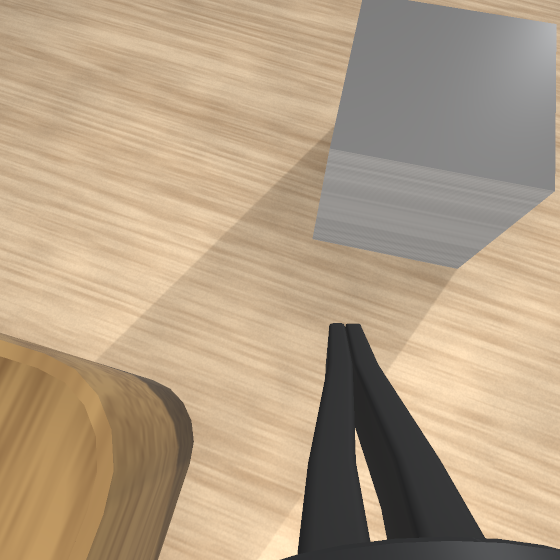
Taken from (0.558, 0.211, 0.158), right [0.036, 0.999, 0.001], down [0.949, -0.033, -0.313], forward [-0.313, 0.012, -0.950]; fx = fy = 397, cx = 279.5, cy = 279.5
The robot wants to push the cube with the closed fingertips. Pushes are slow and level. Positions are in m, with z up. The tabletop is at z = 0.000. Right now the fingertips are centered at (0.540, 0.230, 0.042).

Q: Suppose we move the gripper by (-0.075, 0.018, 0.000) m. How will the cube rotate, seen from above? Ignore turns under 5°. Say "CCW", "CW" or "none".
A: CW

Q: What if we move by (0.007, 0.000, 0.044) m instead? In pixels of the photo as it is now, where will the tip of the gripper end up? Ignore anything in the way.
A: (381, 344)

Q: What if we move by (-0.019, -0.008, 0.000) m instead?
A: (311, 285)

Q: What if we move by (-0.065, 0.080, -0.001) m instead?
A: (553, 150)
